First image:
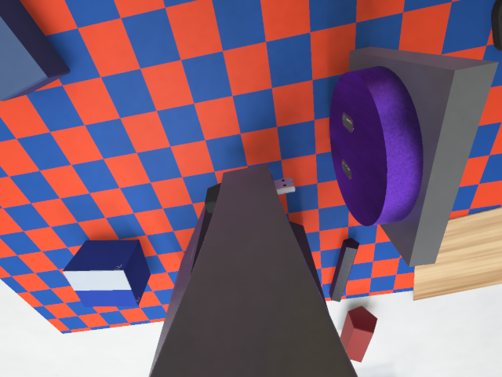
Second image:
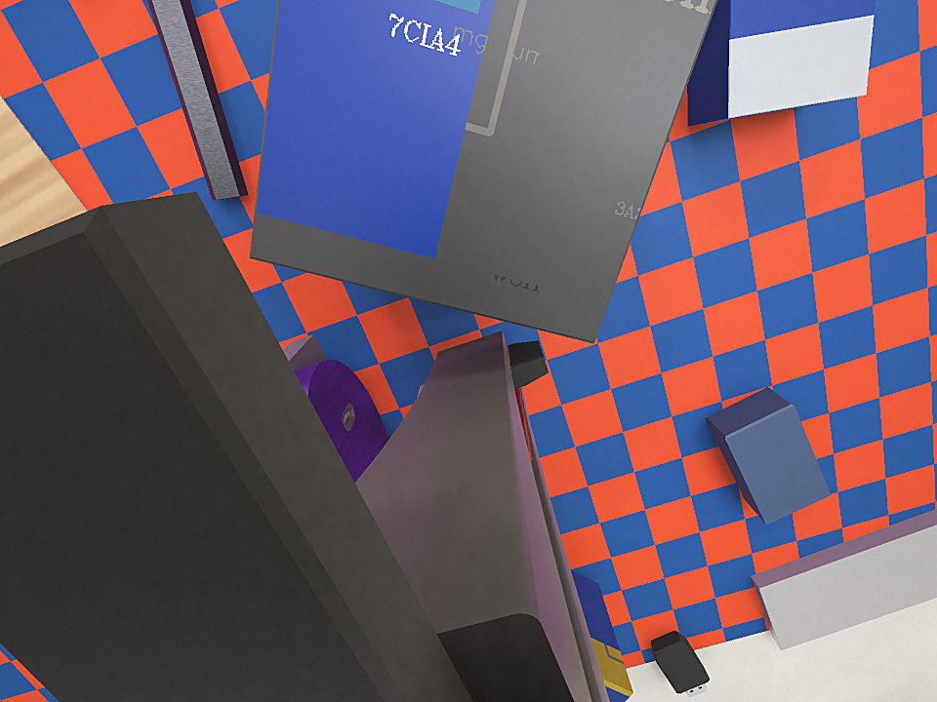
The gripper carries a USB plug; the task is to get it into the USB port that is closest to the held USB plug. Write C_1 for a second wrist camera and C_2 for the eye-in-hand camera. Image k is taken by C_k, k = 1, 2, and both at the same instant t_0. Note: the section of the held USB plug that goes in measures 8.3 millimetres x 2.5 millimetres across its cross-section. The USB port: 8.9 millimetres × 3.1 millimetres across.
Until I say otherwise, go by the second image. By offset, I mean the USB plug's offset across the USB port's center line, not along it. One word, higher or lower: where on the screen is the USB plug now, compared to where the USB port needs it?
lower

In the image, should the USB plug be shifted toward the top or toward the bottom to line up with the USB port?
Toward the top

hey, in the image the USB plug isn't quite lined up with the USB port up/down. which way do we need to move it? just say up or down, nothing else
up

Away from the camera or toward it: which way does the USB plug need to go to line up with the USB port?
away

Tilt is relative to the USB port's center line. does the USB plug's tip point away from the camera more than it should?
yes
